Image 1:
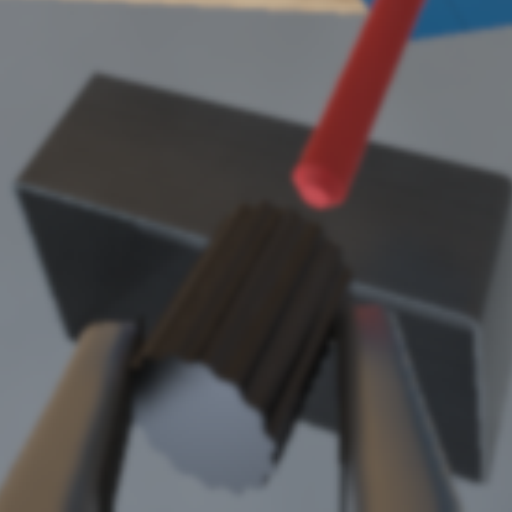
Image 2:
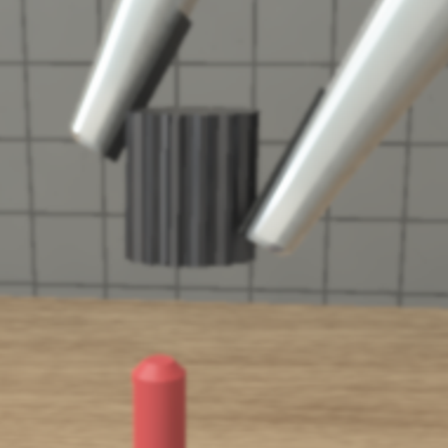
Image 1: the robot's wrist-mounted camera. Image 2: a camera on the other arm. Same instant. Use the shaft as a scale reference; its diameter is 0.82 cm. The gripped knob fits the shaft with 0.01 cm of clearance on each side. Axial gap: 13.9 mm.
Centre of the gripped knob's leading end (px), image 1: (286, 262)
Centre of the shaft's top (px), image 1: (314, 196)
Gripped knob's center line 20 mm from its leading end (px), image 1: (204, 412)
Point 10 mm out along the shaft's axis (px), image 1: (286, 262)
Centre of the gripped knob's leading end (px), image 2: (190, 258)
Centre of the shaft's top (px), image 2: (159, 360)
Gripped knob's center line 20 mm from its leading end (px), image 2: (192, 120)
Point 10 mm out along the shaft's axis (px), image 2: (158, 296)
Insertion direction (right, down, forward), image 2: [0.03, 0.89, 0.46]
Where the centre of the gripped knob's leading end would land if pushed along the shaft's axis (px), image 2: (190, 346)
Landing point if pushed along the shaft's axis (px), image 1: (326, 168)
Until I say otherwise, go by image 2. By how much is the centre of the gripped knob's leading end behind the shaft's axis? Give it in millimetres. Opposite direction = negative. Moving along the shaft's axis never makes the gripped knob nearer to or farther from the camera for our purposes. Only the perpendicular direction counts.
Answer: 6
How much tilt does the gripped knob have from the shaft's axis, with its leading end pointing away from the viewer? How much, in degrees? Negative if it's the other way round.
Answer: -9
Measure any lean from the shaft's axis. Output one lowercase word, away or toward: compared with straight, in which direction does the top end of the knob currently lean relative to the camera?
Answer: away
